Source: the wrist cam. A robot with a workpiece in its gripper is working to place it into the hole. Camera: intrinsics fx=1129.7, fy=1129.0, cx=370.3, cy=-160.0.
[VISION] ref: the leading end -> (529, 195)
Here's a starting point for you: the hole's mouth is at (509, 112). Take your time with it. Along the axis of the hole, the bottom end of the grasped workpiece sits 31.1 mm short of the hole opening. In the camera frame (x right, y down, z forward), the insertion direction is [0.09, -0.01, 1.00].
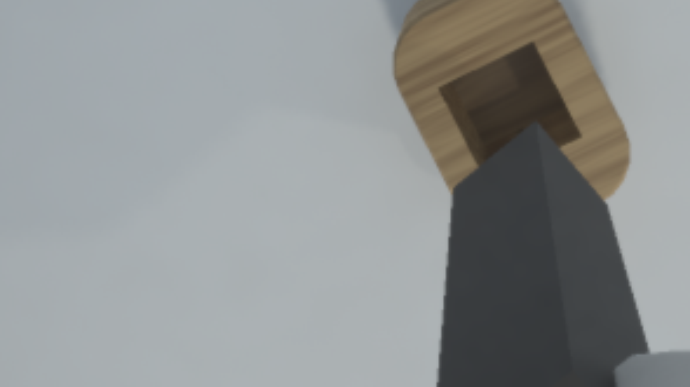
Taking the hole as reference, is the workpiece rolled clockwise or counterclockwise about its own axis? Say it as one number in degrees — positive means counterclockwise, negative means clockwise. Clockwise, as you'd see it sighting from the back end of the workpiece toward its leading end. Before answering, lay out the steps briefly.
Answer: Across its leading end, its midline runs from (488, 229) to (571, 162)
Matched to the hole, that would run from (481, 218) to (578, 173)
So it's rolled about 13° counterclockwise
So: +13
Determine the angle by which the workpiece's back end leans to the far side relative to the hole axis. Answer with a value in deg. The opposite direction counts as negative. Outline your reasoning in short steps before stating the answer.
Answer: Leading end at (529, 195)
50 mm back along its center line: (544, 339)
If it were straight, that would be at (550, 323)
The difference has a component of 15.2 px to the far side
At about 7.88 px/mm, that's 15.2 / 7.88 = 1.9 mm
Its back end leans asin(1.9 / 50) = 2° that way, so its leading end points to the near side
So: +2
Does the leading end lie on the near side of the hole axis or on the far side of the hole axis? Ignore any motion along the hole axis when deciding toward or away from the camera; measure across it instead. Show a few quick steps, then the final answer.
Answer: Leading end at (529, 195), hole at (509, 112)
Gap along the axis ≈ 31.1 mm
Pushed straight in, it lands at (521, 145)
Its miss has a component of 34.0 px to the far side
Scale that way ≈ 5.04 px/mm
Offset = 34.0 / 5.04 = 6.7 mm
So: far side
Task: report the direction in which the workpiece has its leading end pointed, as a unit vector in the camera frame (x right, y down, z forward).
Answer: [0.10, -0.05, 0.99]
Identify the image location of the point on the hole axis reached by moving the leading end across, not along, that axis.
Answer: (516, 157)
